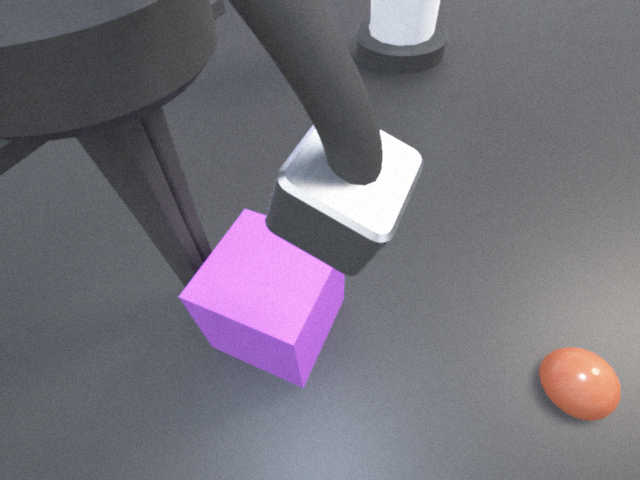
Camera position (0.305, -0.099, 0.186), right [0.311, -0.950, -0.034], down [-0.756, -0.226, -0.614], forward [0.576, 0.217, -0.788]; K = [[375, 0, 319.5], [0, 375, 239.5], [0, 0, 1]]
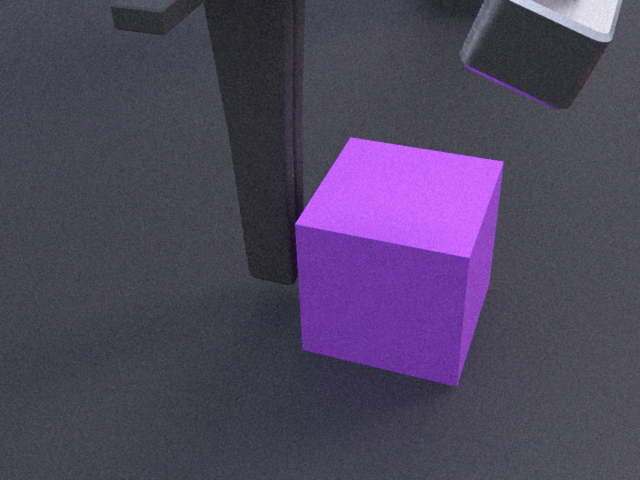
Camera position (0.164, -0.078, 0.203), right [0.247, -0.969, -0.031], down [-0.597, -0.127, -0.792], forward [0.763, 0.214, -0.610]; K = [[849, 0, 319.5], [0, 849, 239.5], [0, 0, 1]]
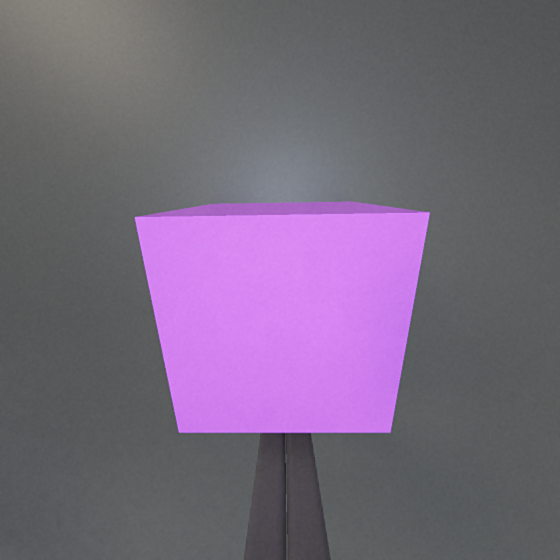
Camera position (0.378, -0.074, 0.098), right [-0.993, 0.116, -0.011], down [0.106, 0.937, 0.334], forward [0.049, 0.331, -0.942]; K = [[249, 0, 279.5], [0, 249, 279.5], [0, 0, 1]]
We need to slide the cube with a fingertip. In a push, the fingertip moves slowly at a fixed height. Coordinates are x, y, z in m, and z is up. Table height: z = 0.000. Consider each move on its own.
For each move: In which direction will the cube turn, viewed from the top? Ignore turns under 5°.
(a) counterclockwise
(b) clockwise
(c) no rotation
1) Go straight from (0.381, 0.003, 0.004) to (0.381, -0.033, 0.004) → c
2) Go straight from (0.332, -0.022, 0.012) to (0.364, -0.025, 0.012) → b
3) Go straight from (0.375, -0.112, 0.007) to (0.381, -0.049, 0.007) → c
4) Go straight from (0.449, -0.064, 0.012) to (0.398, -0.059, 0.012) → b
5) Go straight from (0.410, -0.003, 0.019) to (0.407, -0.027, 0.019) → b
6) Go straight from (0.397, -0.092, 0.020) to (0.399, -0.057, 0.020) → a
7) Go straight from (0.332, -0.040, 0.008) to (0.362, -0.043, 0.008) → c
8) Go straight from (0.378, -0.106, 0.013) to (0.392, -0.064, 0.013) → a
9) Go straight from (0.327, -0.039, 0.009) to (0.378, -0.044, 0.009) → c
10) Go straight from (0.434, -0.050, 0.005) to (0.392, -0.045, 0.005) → c
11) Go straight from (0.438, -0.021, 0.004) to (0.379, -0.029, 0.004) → a
